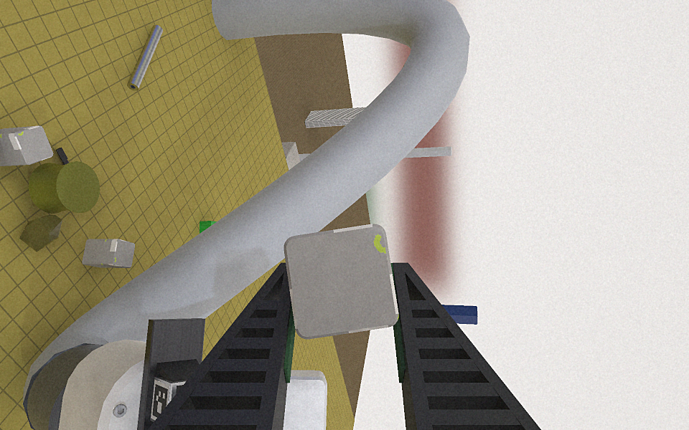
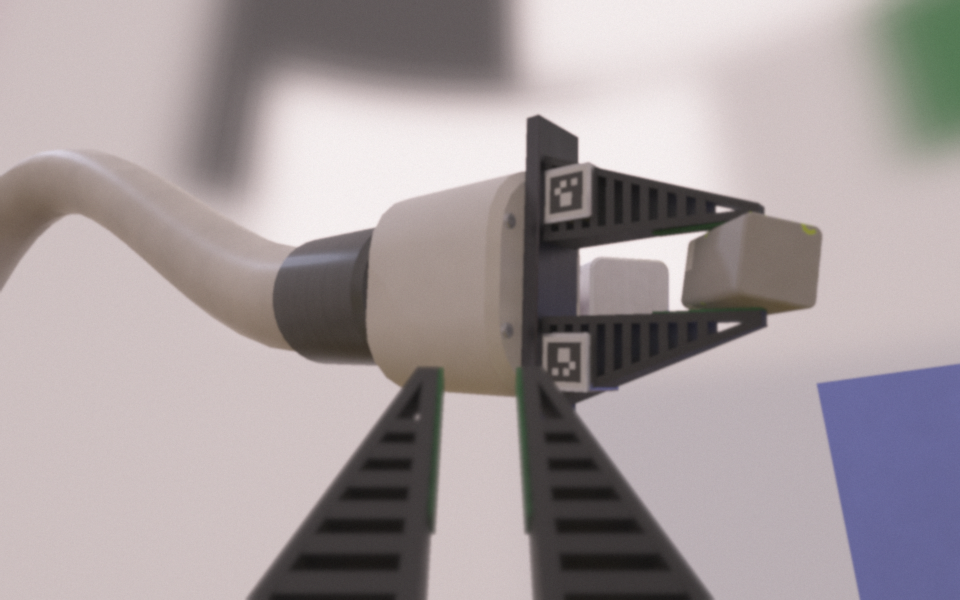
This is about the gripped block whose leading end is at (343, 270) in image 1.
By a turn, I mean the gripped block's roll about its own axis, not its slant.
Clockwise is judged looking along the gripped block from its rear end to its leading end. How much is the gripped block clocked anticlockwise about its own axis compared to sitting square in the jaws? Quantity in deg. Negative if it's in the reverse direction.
9
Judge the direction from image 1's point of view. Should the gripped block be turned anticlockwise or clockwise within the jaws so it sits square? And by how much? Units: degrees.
9° clockwise
